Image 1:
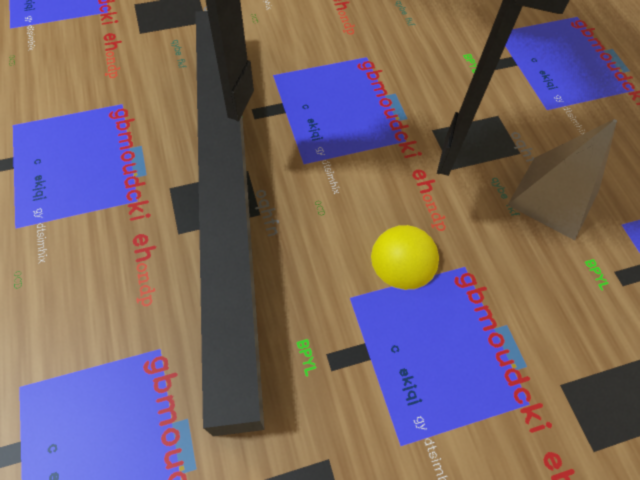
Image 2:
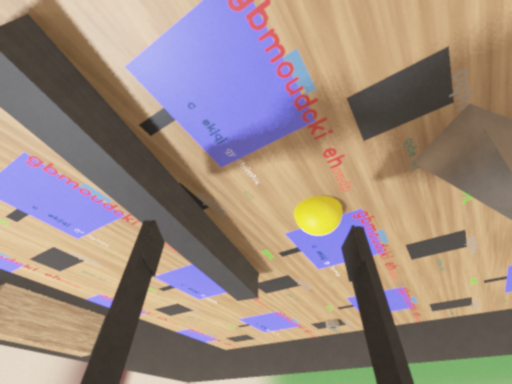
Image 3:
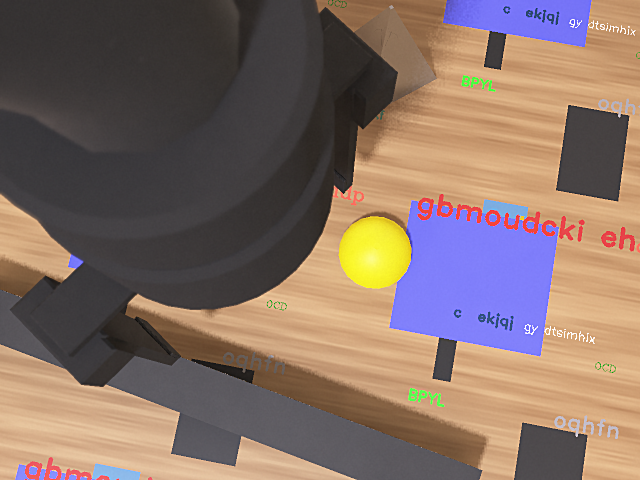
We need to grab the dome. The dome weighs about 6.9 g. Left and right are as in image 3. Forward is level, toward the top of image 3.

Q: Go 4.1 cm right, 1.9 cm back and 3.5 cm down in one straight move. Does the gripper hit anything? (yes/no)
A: yes
